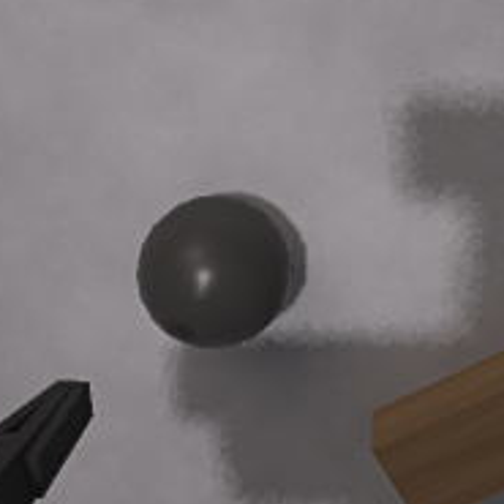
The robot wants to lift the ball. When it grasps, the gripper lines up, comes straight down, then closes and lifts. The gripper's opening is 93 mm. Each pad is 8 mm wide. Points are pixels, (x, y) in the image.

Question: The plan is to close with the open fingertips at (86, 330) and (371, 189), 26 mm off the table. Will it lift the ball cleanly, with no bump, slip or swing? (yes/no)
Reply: yes
